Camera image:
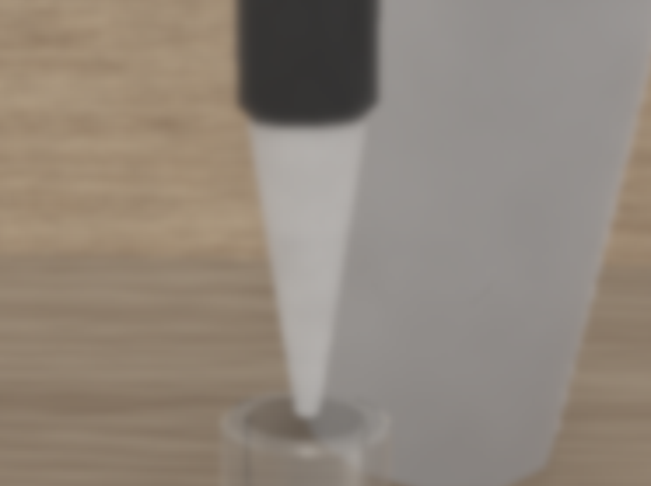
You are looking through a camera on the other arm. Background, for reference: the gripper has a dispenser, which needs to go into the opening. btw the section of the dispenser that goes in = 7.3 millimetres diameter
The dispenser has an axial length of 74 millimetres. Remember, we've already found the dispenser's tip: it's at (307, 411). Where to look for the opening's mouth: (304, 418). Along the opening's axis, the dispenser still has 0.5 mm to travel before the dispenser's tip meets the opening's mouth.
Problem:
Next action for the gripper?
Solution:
It's lined up and straight, so push it straight in.
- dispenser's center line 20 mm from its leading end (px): (307, 118)
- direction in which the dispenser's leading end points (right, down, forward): [0.07, 0.95, 0.30]
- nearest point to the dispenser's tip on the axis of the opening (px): (305, 411)
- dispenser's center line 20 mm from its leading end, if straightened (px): (307, 118)
